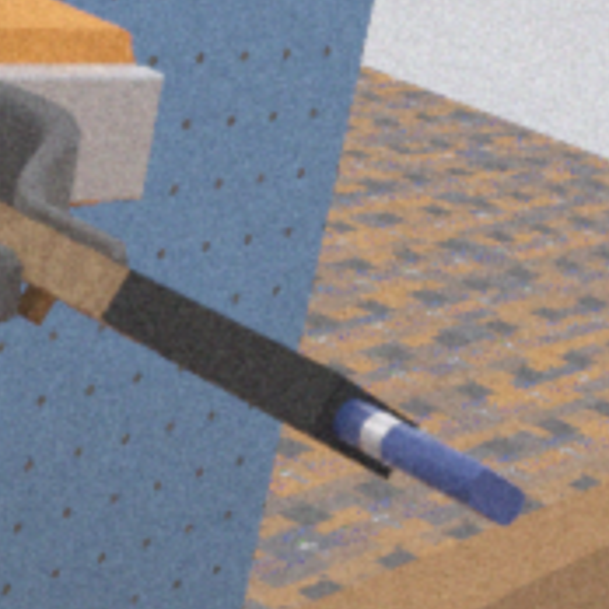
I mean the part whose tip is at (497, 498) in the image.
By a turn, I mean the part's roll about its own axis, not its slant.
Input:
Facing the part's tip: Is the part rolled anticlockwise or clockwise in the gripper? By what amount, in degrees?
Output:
clockwise, 29°

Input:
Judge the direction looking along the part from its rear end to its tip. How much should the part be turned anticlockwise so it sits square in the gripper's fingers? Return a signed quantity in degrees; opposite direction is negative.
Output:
-29

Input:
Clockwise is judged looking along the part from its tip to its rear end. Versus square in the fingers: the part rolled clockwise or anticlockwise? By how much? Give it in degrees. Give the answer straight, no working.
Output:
clockwise, 29°
